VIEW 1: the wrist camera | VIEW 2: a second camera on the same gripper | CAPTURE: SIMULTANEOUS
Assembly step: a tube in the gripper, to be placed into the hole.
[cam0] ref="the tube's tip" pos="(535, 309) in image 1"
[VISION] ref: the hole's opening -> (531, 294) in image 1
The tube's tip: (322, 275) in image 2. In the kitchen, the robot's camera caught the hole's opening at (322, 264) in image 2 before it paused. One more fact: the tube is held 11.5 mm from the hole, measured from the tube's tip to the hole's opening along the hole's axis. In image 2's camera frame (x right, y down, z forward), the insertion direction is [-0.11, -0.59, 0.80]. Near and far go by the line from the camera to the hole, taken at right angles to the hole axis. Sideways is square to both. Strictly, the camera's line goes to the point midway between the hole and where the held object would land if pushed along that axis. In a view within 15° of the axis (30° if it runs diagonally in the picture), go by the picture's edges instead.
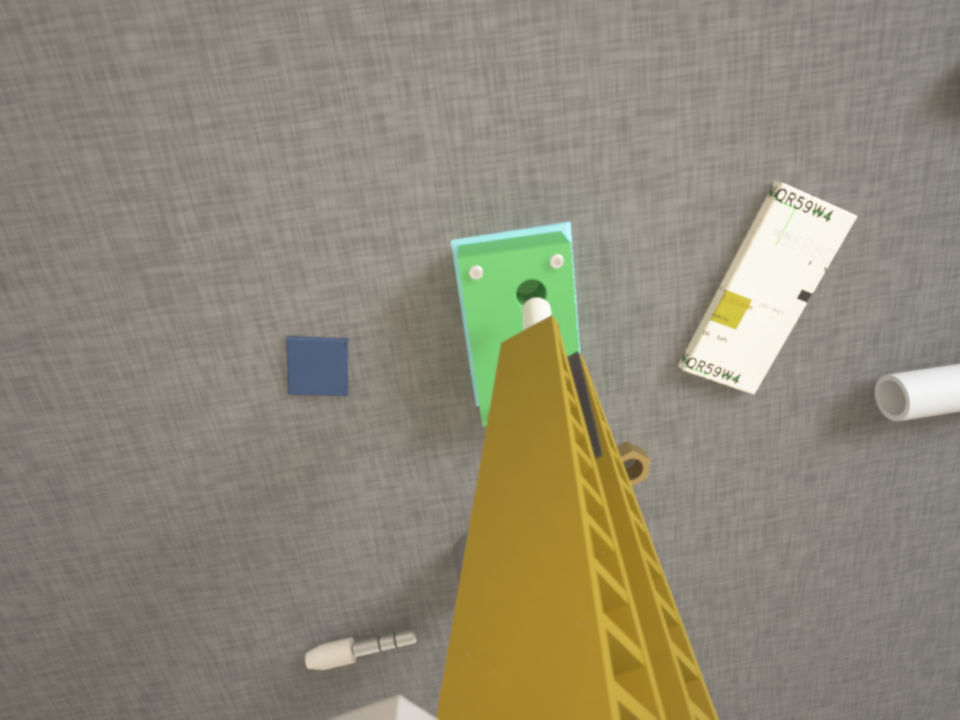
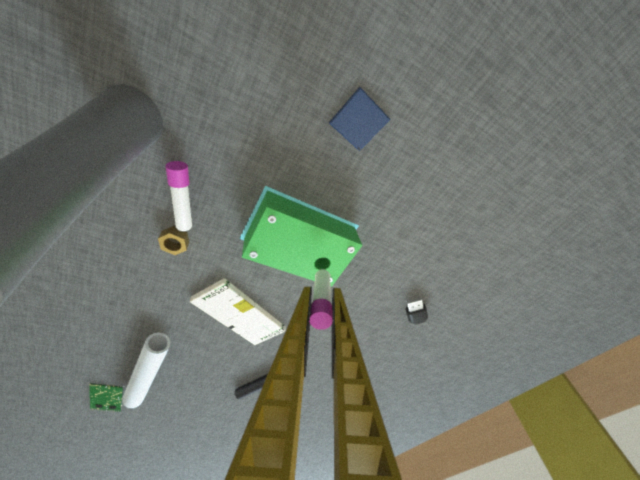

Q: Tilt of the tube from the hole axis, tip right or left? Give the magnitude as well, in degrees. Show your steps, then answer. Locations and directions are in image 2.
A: Tip at (322, 275)
30 mm back along its center line: (321, 306)
If it were straight, that would be at (330, 312)
The difference has a component of 7.5 px left
At about 1.89 px/mm, that's 7.5 / 1.89 = 4.0 mm
Its rear end leans asin(4.0 / 30) = 8° that way, so its tip points right
=> 8° right

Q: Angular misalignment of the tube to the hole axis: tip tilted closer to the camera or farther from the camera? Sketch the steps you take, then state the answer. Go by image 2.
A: If it were straight, the tube would be seen about 43° from end-on
It's seen about 33° from end-on
Its rear end leans 43 - 33 = 10° closer to the camera, so its tip points farther from the camera
=> farther

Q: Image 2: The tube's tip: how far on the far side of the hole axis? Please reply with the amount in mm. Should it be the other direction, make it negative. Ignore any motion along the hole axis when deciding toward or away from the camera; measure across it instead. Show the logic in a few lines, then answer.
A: Image 2: tip at (322, 275), hole at (322, 264)
Image 1: tip at (535, 309), hole at (531, 294)
Let g be the gap along the axis, d the offset away from image 2's camera, and s the offset to the right in image 2
s ≈ -1.2 mm
In image 2 it looks 6.7 mm out along the axis: 0.65 g + 0.76 d = 6.7
In image 1 it looks -0.4 mm across the axis (right is positive): 0.92 d - 0.4 s = -0.4
Solving: g = 11.4 mm, d = -1.0 mm
=> -1.0

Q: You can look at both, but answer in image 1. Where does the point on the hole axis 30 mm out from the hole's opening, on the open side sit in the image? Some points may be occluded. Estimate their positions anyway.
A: (542, 323)

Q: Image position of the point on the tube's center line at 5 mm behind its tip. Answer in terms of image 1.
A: (536, 317)

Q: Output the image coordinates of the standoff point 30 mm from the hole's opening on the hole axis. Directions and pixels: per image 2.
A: (329, 297)

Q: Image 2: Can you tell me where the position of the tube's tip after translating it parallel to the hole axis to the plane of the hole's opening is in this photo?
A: (320, 263)

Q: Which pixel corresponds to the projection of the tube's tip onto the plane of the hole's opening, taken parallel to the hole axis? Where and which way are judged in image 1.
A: (531, 298)
